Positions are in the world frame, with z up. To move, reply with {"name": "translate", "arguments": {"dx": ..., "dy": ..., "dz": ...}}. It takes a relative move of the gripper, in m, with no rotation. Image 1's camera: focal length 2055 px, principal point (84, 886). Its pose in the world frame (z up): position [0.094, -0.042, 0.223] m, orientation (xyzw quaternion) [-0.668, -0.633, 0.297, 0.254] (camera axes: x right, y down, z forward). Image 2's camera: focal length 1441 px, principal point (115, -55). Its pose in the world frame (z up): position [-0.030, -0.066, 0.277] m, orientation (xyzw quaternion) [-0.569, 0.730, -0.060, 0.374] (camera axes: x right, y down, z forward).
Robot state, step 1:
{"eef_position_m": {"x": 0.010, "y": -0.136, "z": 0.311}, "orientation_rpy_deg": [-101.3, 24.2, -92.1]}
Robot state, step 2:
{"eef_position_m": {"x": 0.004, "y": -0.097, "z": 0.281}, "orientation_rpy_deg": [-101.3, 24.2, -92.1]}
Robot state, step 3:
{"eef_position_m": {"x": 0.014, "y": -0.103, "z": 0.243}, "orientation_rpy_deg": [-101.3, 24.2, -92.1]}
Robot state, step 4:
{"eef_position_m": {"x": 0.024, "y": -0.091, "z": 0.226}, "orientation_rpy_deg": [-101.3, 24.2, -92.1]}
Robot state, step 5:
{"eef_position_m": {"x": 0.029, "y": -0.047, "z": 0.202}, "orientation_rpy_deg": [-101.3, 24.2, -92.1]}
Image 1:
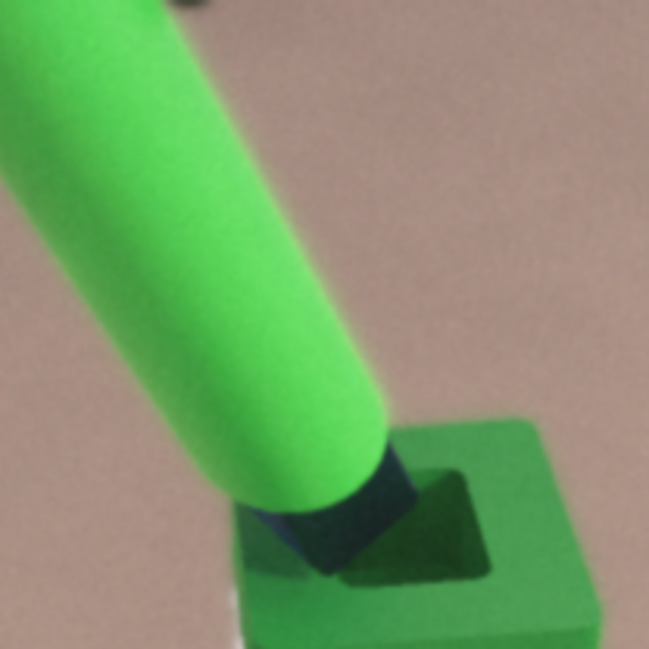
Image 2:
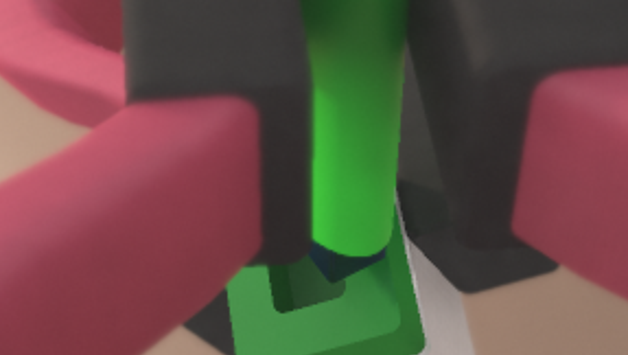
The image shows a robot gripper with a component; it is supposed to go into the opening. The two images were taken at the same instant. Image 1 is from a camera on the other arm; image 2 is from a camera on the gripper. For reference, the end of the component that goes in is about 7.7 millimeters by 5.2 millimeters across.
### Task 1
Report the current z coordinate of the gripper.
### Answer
0.202
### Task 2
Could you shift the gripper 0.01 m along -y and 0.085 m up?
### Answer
{"name": "translate", "arguments": {"dx": 0.000, "dy": -0.010, "dz": 0.085}}
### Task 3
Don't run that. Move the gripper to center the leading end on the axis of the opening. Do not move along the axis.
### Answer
{"name": "translate", "arguments": {"dx": 0.000, "dy": 0.003, "dz": 0.000}}
